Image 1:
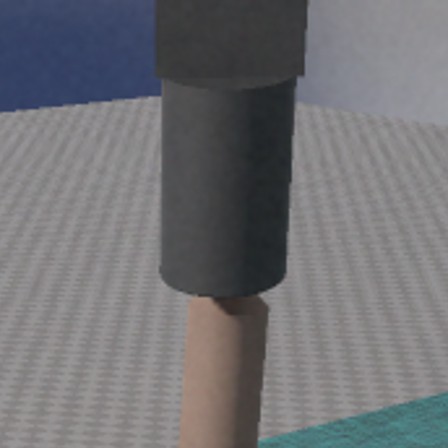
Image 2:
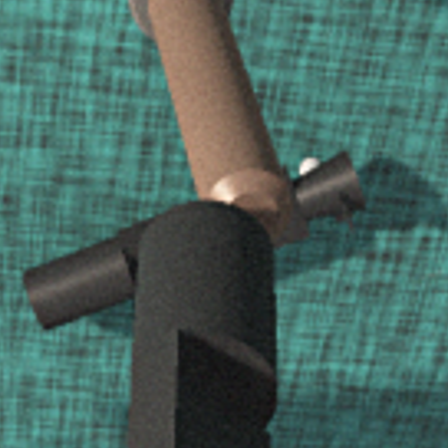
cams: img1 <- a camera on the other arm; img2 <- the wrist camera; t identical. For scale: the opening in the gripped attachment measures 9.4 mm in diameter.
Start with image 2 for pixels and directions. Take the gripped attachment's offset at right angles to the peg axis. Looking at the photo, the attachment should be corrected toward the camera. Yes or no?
Yes

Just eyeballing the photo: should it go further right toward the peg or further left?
It should go further right.

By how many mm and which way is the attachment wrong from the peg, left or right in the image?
5.4 mm left

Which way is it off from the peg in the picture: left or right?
Left

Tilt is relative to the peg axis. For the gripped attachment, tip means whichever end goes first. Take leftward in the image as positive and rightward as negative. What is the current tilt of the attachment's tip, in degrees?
-8.9°

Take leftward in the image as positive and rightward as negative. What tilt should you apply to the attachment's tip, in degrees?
8.9°
